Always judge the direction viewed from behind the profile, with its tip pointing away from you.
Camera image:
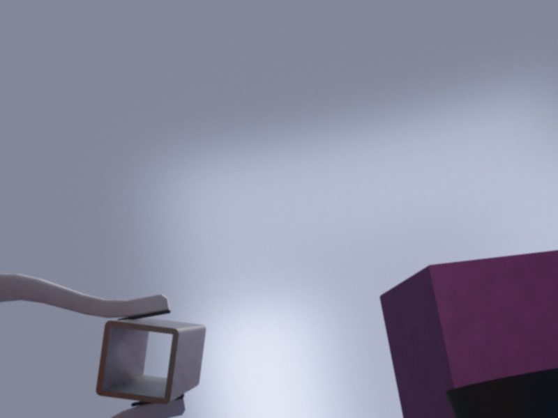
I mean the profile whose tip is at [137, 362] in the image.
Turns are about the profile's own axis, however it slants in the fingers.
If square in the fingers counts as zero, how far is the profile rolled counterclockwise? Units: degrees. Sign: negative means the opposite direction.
17
